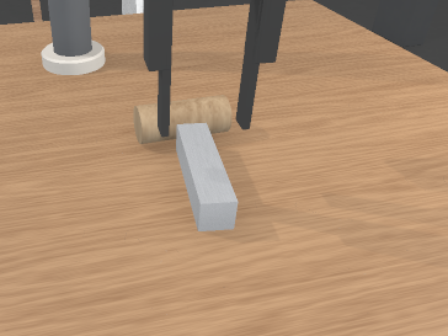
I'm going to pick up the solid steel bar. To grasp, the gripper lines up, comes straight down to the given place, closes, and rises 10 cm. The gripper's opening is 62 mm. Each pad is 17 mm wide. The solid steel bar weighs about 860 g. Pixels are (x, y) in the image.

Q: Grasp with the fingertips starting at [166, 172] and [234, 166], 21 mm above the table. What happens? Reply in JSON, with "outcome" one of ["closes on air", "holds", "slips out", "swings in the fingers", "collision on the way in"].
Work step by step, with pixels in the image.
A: Way in: clear.
The fingers overlap it by 9 mm from their tips.
Width at the pads: 30 mm
Once gripped, the pads press on it head-on.
Weight: about 860 g
Center of mass: [202, 171], 4 mm horizontally from the middle of where it's gripped
The pads can hold that.
Answer: {"outcome": "holds"}
